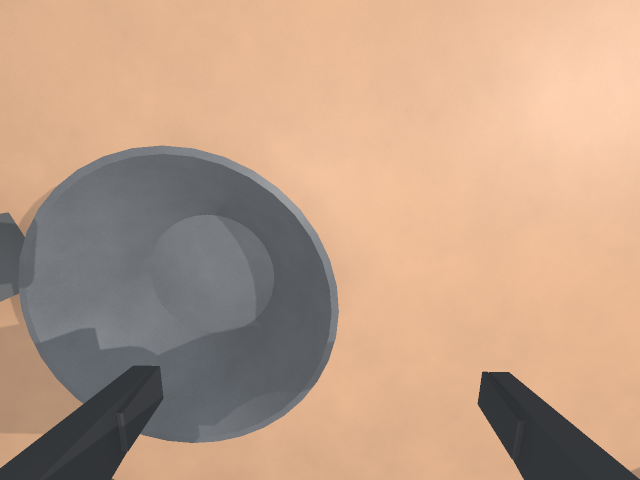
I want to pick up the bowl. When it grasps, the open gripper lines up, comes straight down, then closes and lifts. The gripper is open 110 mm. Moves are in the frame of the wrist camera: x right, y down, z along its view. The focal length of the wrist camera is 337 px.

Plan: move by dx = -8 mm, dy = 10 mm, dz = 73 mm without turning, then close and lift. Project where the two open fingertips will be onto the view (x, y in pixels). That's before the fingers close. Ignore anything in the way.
(208, 345) and (402, 348)

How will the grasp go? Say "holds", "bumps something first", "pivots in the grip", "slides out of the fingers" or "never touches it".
pivots in the grip
